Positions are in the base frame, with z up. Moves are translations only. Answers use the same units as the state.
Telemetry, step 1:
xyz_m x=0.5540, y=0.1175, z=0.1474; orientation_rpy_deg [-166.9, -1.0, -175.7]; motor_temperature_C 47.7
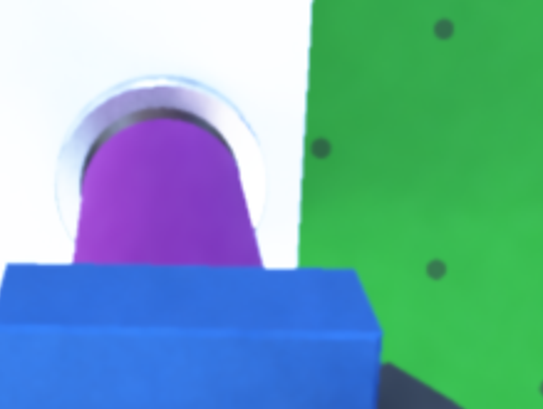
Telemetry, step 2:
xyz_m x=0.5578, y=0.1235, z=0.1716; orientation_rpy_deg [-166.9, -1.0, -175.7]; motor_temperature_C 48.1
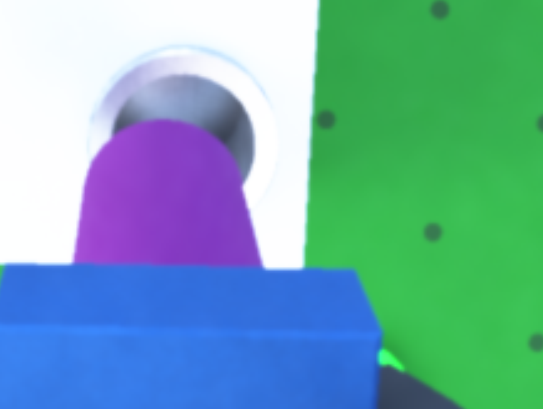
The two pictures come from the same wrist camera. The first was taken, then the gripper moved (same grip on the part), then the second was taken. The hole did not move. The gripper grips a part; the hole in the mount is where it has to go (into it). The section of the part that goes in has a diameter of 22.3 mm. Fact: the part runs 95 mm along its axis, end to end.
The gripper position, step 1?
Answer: x=0.5540, y=0.1175, z=0.1474
